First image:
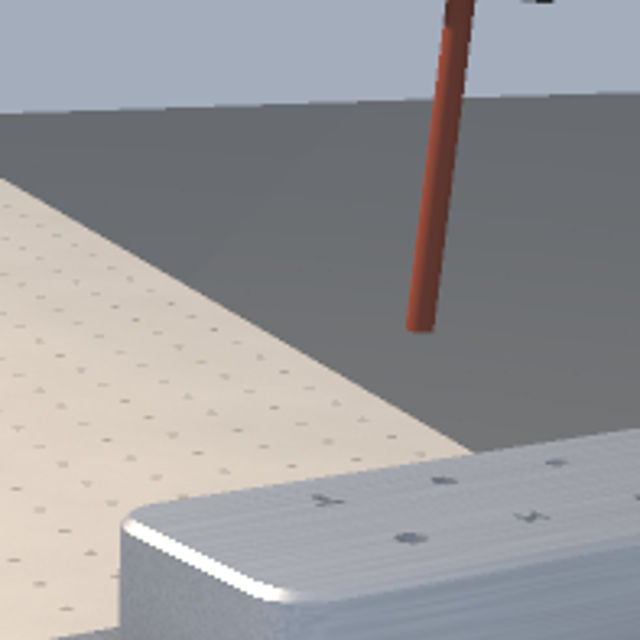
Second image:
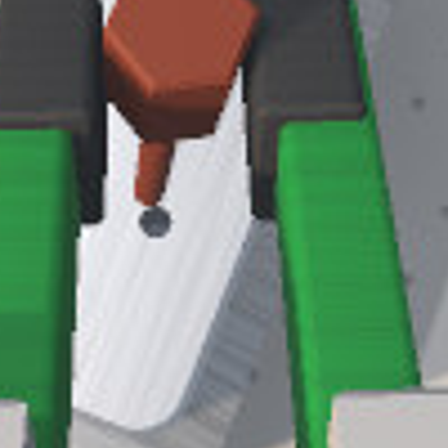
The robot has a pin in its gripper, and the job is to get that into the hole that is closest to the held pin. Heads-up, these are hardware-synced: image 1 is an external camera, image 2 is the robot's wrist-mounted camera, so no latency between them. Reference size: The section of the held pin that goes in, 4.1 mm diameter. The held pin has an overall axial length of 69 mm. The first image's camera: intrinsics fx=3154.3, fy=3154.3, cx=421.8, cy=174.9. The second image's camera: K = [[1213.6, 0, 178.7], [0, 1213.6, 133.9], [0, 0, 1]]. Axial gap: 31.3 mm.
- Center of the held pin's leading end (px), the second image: [149, 191]
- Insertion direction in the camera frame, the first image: [-0.04, 0.98, 0.18]
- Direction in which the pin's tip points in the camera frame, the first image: [-0.12, 0.98, 0.18]
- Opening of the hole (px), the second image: [155, 221]
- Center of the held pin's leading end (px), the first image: [419, 330]
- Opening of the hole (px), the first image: [411, 538]
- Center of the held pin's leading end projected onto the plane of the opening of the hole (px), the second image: [155, 221]
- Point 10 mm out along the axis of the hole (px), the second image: [153, 213]
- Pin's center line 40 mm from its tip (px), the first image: [453, 58]
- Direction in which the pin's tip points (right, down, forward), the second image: [-0.06, 0.24, 0.97]
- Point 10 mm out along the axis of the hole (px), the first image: [413, 472]
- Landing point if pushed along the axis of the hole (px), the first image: [411, 538]
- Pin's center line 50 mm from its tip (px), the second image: [169, 85]
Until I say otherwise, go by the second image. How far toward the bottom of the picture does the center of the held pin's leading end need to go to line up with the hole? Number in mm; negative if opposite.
0.0
